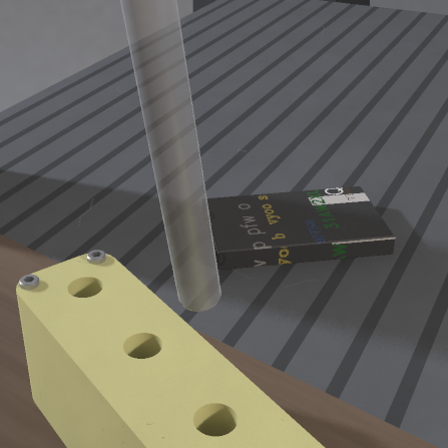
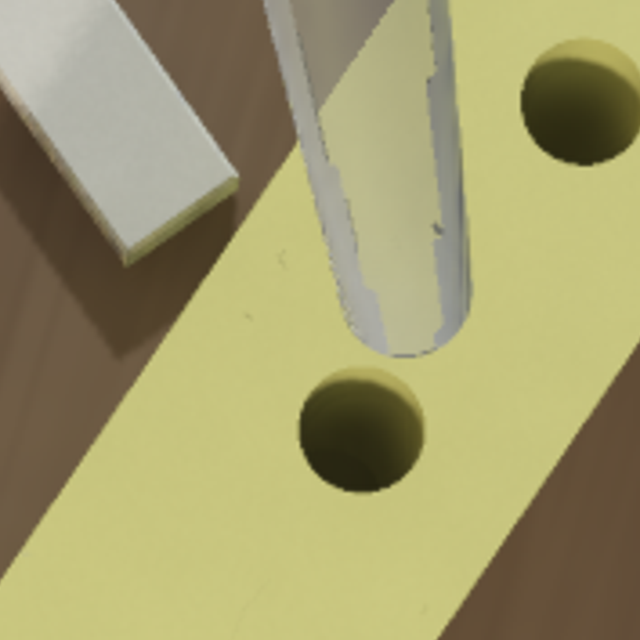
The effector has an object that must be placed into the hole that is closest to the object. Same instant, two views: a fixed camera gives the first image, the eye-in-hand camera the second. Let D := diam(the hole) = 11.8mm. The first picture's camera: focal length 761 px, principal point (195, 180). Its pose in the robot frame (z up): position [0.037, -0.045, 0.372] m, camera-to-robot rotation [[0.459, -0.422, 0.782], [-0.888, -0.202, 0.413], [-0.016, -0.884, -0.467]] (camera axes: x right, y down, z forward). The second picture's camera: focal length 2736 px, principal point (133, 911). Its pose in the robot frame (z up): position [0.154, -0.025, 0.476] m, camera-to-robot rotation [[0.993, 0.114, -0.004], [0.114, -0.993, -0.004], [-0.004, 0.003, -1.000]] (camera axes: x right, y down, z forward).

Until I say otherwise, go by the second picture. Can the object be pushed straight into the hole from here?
Not yet. Tilt the object's top 8° right and 4° down in the image, pivoting on its tip. Shift the object 0.5 mm left and 3.9 mm down in the image. Then guide it straight in.
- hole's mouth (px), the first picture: (215, 419)
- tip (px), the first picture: (200, 297)
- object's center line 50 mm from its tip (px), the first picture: (169, 119)
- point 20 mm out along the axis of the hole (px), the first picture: (215, 360)
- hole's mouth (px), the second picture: (361, 429)
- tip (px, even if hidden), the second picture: (406, 296)
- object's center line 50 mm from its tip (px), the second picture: (367, 59)
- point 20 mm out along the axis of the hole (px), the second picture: (380, 389)
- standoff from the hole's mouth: 38.1 mm
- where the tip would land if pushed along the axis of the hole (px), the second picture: (367, 387)
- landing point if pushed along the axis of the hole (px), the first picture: (202, 414)
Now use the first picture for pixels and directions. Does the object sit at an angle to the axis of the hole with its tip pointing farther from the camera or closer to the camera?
farther
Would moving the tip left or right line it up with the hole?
right
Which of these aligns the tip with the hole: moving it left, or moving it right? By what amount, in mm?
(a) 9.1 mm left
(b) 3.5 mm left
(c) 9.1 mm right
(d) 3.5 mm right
d
